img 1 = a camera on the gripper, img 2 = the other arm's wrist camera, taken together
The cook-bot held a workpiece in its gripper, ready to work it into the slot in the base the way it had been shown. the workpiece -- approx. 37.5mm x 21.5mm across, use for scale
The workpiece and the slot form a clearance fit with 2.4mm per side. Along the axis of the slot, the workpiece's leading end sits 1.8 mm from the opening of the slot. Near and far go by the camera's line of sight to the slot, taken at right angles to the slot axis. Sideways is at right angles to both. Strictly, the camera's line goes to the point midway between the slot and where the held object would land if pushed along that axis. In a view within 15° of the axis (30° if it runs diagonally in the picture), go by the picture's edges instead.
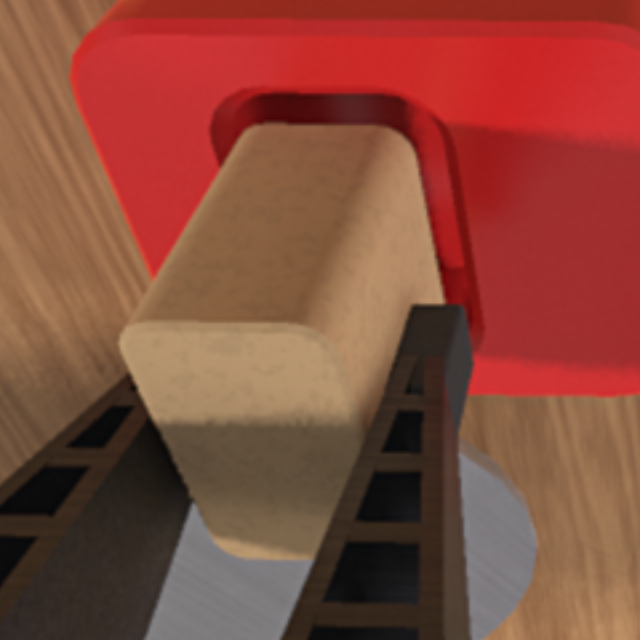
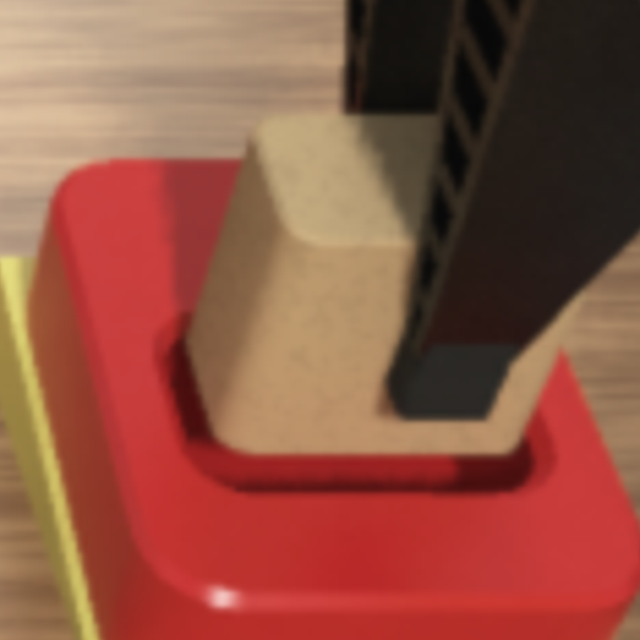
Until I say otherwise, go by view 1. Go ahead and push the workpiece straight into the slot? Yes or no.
Yes. It's lined up and straight, so slide it straight in.
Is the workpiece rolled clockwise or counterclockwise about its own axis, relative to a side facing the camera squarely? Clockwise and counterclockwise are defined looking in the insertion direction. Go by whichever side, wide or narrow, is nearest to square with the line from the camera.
Counterclockwise
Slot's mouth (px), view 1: (357, 242)
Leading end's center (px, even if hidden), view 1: (353, 246)
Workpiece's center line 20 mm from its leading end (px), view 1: (310, 352)
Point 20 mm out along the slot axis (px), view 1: (316, 345)
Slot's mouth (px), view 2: (351, 399)
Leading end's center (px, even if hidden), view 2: (349, 389)
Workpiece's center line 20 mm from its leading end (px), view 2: (393, 275)
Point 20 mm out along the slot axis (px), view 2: (394, 286)
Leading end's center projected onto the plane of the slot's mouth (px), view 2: (345, 399)
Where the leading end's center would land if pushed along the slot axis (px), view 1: (356, 238)
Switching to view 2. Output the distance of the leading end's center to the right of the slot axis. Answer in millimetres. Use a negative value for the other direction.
-0.6
